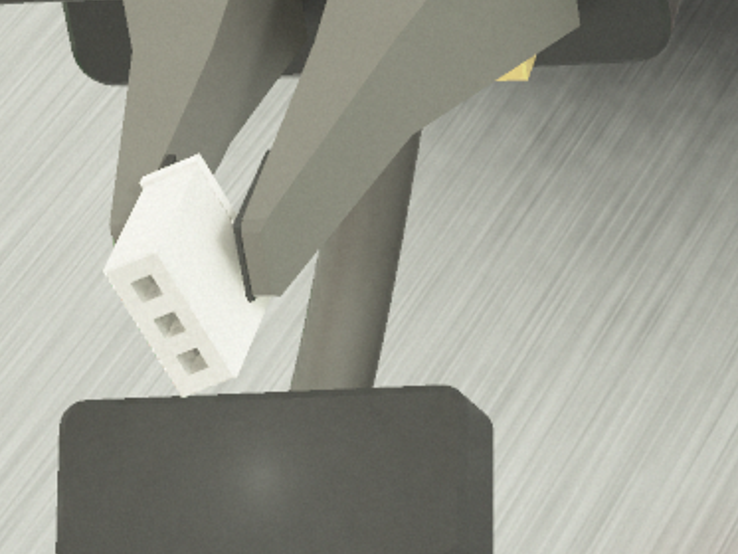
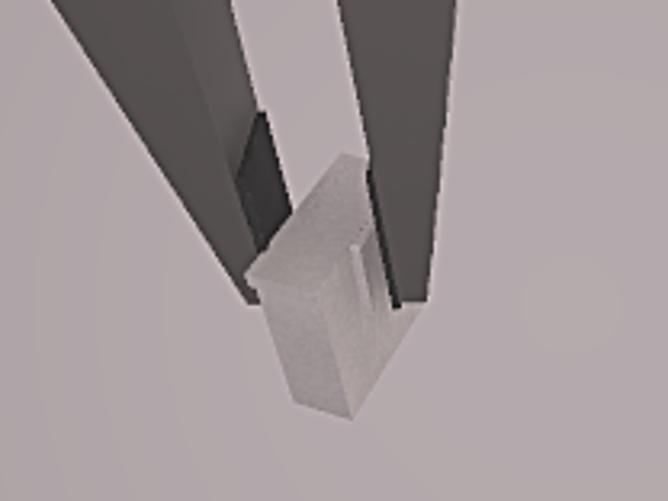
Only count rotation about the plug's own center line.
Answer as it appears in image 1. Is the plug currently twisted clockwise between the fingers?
No
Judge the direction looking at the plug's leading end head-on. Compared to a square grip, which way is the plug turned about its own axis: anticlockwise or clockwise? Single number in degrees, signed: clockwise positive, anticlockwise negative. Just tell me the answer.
-20.5
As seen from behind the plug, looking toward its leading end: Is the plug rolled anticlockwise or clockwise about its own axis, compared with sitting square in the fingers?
Clockwise
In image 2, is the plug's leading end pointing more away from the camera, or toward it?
Away
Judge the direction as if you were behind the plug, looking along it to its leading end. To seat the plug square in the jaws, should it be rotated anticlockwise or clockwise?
Anticlockwise
